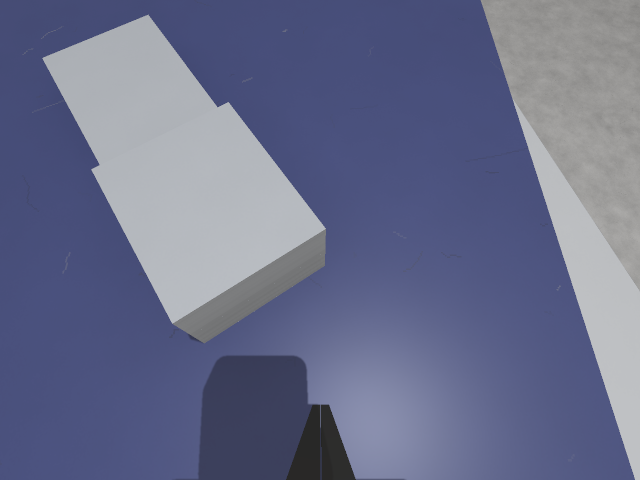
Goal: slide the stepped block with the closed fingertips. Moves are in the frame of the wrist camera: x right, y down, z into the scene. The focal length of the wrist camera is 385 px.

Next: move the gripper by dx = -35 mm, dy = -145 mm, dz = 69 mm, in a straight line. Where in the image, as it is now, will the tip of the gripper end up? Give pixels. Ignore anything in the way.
[247, 51]

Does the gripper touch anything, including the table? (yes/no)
yes

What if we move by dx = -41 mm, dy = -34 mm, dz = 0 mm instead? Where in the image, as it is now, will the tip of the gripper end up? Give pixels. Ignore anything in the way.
[187, 304]

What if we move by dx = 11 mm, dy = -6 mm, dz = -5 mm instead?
[359, 402]
